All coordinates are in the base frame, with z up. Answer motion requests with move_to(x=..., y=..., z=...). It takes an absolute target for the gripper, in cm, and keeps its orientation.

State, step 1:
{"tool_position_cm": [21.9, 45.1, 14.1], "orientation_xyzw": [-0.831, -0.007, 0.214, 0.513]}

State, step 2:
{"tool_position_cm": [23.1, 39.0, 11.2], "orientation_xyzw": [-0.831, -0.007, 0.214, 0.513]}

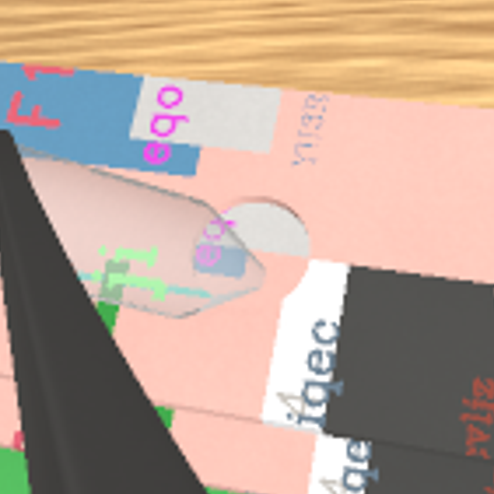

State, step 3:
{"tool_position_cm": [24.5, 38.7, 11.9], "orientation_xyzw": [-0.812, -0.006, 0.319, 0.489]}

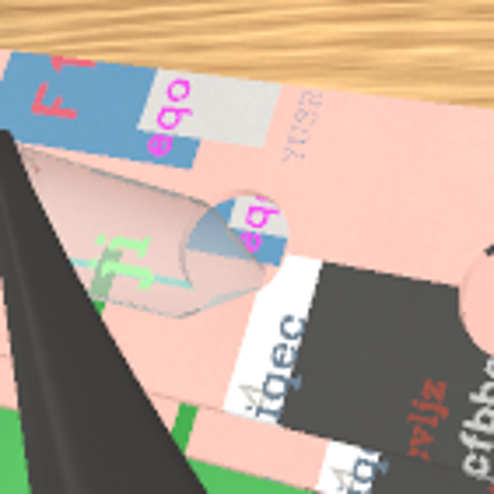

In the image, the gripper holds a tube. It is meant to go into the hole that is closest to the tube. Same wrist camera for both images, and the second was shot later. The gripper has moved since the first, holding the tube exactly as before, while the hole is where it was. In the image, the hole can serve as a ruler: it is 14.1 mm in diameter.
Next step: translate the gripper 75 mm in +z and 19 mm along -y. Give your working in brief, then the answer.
Now at [24.5, 38.7, 11.9]
Move by [0.0, -1.9, 7.5]
x: 24.5 + 0.0 = 24.5
y: 38.7 - 1.9 = 36.8
z: 11.9 + 7.5 = 19.4
Final answer: move_to(x=24.5, y=36.8, z=19.4)
